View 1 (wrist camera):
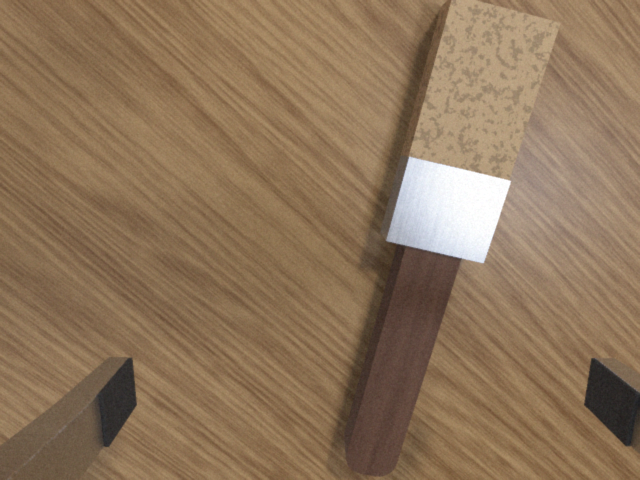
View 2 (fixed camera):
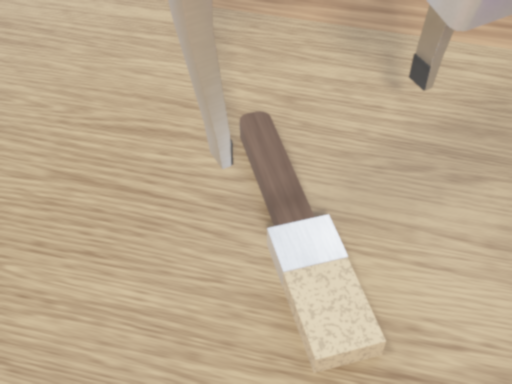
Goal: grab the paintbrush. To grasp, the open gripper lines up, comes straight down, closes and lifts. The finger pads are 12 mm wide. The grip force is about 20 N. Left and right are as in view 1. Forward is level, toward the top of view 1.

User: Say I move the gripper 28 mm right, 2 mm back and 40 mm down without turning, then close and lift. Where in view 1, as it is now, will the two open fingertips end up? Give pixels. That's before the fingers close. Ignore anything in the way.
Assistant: (272, 318) and (596, 319)

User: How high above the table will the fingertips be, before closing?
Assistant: 12 mm

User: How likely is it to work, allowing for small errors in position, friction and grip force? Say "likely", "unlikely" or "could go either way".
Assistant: could go either way

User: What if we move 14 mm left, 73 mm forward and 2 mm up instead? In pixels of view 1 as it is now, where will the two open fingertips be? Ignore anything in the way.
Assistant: (19, 39) and (573, 45)
